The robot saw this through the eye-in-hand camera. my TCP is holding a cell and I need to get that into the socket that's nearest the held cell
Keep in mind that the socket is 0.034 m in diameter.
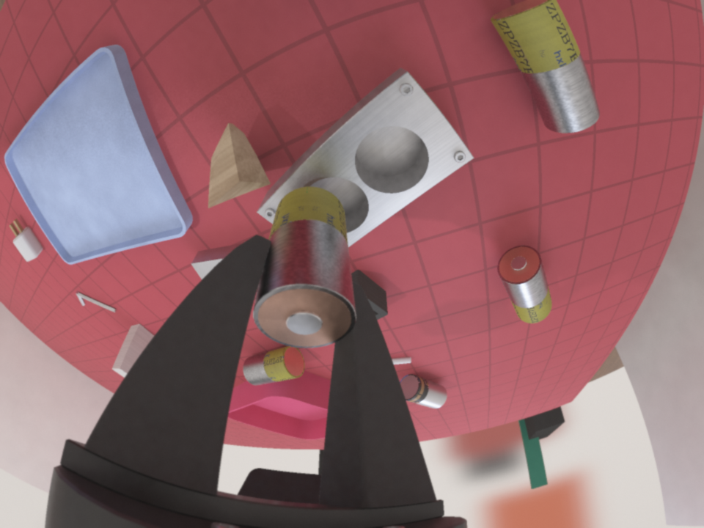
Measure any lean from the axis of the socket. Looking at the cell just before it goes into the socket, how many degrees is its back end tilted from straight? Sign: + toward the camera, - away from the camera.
+3°

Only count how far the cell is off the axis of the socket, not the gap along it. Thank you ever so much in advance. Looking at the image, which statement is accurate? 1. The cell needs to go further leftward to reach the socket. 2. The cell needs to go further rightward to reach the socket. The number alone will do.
2

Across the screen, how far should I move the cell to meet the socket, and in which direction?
11.0 mm to the right

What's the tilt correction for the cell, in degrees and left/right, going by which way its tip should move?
5° right

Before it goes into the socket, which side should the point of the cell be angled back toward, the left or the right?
It should be angled back toward the right.

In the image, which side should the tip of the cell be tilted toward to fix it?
Right
